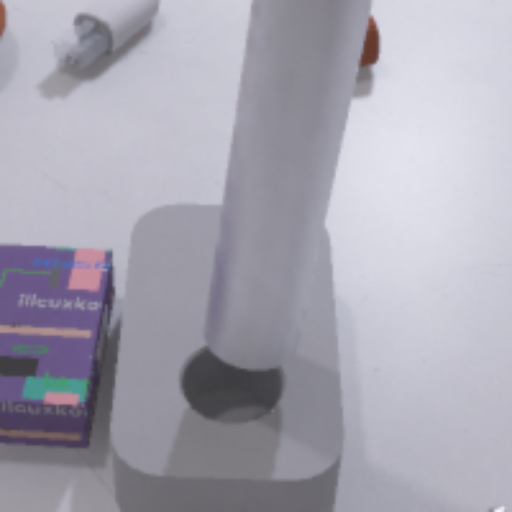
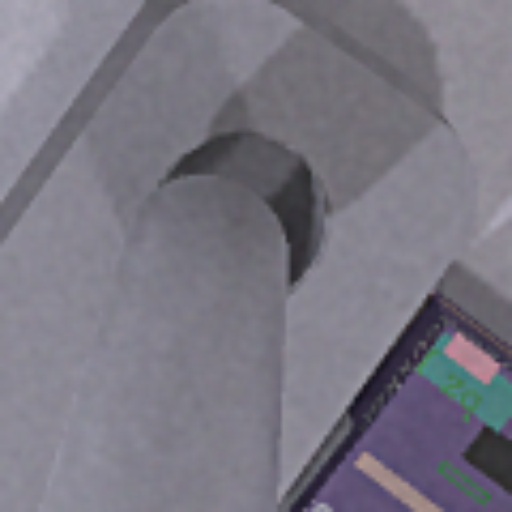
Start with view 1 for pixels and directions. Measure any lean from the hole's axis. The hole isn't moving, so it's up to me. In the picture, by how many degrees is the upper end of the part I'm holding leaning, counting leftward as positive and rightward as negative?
-5°
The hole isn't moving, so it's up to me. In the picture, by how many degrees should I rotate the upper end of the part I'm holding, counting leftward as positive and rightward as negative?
5°
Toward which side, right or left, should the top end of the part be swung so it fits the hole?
left
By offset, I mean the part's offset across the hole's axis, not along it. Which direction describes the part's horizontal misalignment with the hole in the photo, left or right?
Right
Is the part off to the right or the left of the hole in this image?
The right
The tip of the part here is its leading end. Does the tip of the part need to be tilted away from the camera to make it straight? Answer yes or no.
yes
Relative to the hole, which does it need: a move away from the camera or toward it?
toward
